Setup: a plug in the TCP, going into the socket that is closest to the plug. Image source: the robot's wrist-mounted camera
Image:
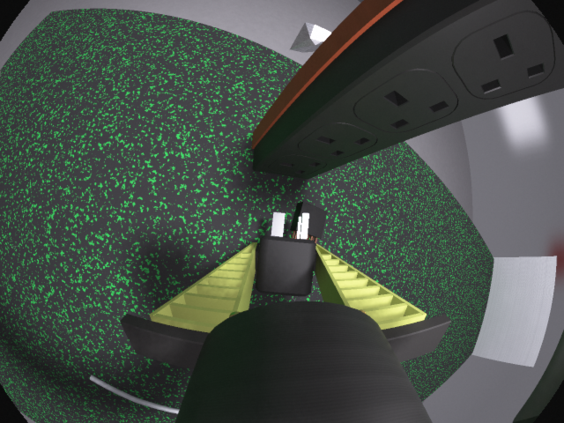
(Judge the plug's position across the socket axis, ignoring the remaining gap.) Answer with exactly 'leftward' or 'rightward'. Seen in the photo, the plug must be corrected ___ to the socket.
rightward
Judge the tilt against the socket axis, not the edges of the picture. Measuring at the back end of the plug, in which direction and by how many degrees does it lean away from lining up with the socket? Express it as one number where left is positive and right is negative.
+4°
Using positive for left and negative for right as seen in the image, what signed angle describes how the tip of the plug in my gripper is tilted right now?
-4°
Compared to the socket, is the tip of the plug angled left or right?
Right.
